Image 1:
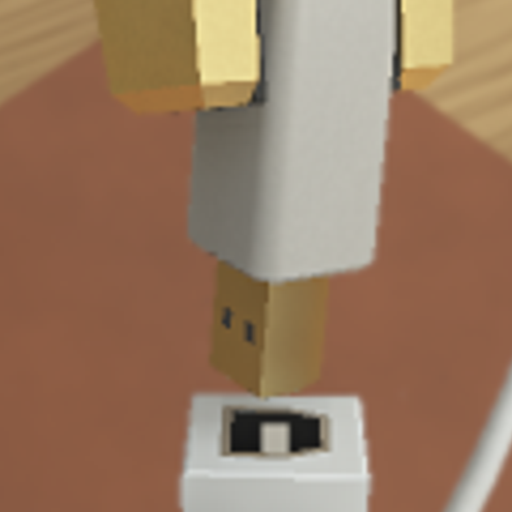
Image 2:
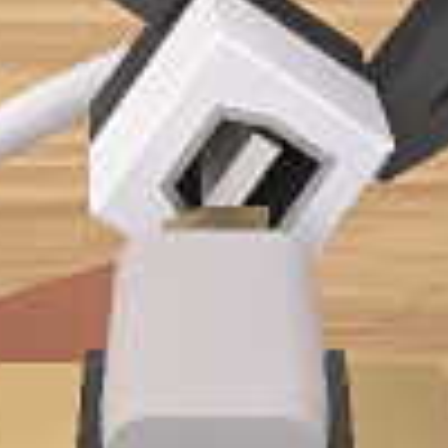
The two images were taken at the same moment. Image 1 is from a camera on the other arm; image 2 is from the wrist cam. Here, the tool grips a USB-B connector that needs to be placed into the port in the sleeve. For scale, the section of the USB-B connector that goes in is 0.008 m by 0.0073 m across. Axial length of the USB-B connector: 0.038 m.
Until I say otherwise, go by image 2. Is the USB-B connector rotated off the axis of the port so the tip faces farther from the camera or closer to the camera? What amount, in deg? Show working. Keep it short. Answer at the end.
Tip at (215, 261)
20 mm back along its center line: (215, 385)
If it were straight, that would be at (230, 396)
The difference has a component of 12.5 px closer to the camera
At about 15.88 px/mm, that's 12.5 / 15.88 = 0.8 mm
Its rear end leans asin(0.8 / 20) = 2° that way, so its tip points farther from the camera
Final answer: Farther, 2°

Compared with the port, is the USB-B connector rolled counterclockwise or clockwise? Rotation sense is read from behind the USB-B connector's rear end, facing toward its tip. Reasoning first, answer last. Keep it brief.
Across its tip, its midline runs from (162, 261) to (267, 261)
Matched to the port, that would run from (171, 231) to (258, 290)
So it's rolled about 35° counterclockwise
Final answer: Counterclockwise

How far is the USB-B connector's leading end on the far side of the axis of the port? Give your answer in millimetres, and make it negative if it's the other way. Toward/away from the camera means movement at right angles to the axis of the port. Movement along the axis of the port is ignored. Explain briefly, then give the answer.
Image 2: tip at (215, 261), port at (242, 181)
Image 1: tip at (267, 376), port at (275, 432)
Let g be the gap along the axis, d the offset away from image 2's camera, and s the offset to the right in image 2
s ≈ -2.6 mm
In image 2 it looks 4.9 mm out along the axis: 0.37 g + 0.93 d + 0.02 s = 4.9
In image 1 it looks 5.0 mm out along the axis: 0.9 g + 0.33 d - 0.3 s = 5.0
Solving: g = 3.2 mm, d = 4.1 mm
Final answer: 4.1

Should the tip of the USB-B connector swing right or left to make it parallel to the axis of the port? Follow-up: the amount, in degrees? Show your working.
Tip at (215, 261)
20 mm back along its center line: (215, 385)
If it were straight, that would be at (230, 396)
The difference has a component of 14.2 px left
At about 16.49 px/mm, that's 14.2 / 16.49 = 0.9 mm
Its rear end leans asin(0.9 / 20) = 3° that way, so its tip points right
Final answer: Left, 3°
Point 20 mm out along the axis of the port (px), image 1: (280, 217)
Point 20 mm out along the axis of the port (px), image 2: (261, 303)
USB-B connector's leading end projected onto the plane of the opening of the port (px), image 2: (212, 242)
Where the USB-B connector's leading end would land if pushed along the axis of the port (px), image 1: (267, 409)
